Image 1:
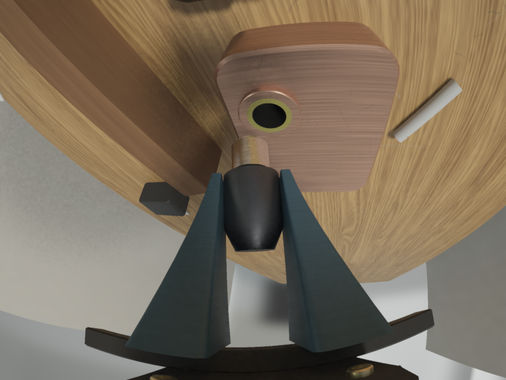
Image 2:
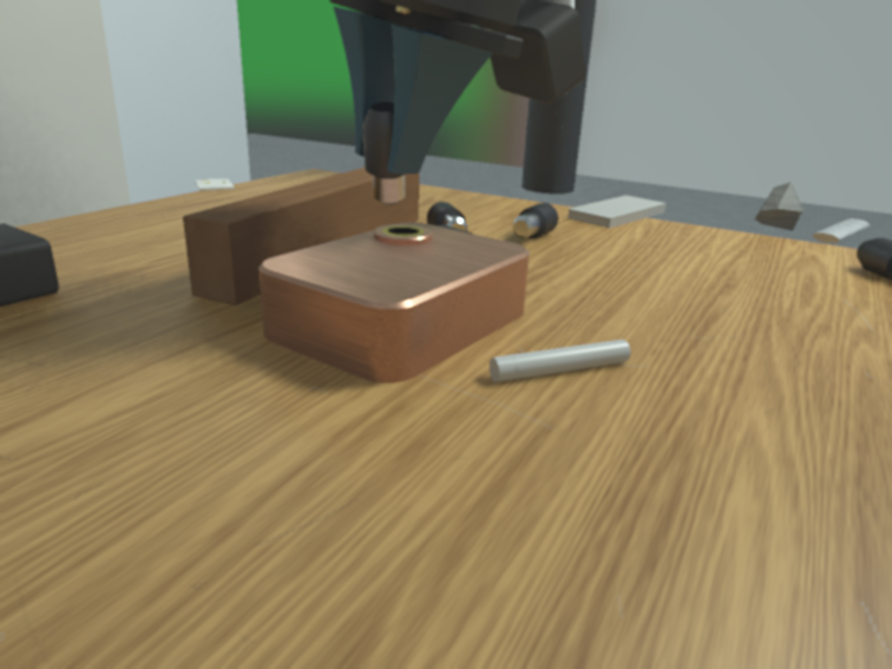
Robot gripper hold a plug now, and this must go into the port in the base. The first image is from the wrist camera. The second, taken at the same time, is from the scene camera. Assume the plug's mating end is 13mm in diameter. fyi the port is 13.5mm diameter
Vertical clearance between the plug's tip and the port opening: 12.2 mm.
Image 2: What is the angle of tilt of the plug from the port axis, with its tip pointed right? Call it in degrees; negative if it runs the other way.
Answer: +2
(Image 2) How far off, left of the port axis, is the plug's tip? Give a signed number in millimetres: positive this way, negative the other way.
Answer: +6.0
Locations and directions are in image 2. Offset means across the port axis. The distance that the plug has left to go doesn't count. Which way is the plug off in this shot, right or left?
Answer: It's off to the left.
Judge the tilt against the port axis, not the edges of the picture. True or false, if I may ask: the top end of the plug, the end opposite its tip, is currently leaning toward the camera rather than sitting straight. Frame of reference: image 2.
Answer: True
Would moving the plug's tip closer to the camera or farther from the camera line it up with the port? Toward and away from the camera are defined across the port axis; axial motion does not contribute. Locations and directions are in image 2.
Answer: closer
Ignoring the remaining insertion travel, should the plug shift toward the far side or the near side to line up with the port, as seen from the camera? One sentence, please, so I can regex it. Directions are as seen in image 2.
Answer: It should shift toward the near side.
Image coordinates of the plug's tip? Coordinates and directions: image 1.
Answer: x=249, y=142
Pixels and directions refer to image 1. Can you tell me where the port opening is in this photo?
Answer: x=269, y=116
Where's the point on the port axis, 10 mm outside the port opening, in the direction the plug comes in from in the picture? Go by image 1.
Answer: x=267, y=134
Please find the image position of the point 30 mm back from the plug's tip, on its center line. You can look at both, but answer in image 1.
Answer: x=253, y=224
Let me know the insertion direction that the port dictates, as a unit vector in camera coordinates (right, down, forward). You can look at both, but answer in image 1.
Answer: [0.12, -0.86, 0.49]
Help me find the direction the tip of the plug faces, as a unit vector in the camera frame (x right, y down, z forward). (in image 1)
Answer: [-0.05, -0.94, 0.34]
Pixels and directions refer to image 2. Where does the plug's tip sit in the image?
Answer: x=389, y=200
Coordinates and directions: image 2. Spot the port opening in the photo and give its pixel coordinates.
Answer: x=403, y=231
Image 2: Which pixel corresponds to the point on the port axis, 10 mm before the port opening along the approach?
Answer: x=403, y=207
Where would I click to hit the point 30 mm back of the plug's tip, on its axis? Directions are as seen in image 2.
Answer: x=387, y=129
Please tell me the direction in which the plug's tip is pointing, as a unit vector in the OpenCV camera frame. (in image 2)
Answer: [-0.02, 0.80, 0.60]
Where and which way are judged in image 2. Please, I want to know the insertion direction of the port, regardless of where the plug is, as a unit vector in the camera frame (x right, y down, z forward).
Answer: [-0.04, 0.92, 0.40]
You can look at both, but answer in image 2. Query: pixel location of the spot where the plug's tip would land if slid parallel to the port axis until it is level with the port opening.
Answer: x=389, y=228
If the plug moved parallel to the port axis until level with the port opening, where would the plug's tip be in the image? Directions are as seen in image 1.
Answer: x=253, y=119
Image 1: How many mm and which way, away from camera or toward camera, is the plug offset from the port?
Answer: 3.2 mm away from the camera.
